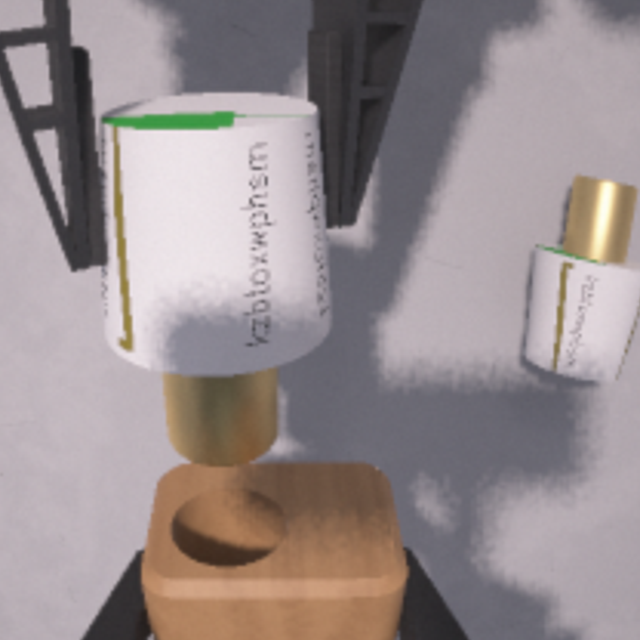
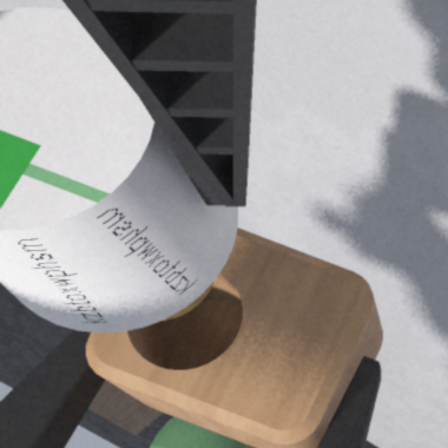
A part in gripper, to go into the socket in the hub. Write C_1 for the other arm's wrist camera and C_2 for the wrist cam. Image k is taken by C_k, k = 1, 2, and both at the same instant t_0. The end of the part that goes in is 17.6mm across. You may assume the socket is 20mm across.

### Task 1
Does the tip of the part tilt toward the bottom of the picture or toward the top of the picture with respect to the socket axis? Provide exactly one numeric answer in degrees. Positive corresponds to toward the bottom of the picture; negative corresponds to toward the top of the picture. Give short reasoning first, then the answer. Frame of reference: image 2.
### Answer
Tip at (162, 270)
50 mm back along its center line: (25, 117)
If it were straight, that would be at (26, 117)
The difference has a component of 0.0 px toward the bottom of the picture
At about 8.16 px/mm, that's 0.0 / 8.16 = 0.0 mm
Its rear end leans asin(0.0 / 50) = 0° that way
Answer: 0
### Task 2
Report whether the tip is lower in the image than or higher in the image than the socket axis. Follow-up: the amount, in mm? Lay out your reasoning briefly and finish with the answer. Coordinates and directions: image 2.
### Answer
Tip at (162, 270), socket at (185, 316)
Gap along the axis ≈ 17.0 mm
Pushed straight in, it lands at (190, 303)
Its miss has a component of 13.0 px toward the top of the picture
Scale that way ≈ 5.36 px/mm
Offset = 13.0 / 5.36 = 2.4 mm
Answer: higher, 2.4 mm
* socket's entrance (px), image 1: (228, 525)
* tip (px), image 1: (223, 434)
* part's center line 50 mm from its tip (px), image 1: (208, 113)
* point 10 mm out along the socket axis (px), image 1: (226, 479)
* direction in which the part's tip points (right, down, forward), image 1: [0.01, 0.83, 0.56]
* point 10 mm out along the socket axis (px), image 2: (168, 298)
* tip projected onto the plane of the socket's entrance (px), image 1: (228, 515)
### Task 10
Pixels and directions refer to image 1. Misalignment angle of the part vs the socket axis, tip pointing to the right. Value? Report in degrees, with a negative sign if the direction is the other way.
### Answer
0
